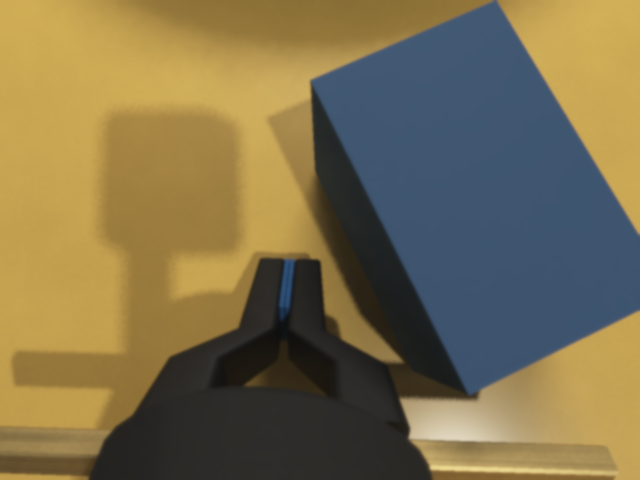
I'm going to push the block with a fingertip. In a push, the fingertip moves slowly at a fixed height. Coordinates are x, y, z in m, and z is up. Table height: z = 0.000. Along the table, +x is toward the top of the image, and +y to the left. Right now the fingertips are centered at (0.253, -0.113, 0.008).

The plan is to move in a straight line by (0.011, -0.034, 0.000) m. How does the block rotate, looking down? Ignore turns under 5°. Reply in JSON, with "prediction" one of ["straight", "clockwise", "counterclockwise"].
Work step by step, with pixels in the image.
The push goes from (290, 276) to (405, 238).
In the image, it goes mostly right.
The center of mass is at (447, 215). Projected to the push's height, it's at (429, 232).
The push's line passes through the center of mass.
Pushing right, through the center of mass, slides it with almost no turn.
Answer: {"prediction": "straight"}

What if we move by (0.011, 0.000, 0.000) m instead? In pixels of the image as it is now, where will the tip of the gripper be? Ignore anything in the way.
(290, 240)

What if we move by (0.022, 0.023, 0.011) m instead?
(206, 192)

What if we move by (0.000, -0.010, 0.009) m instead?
(324, 272)
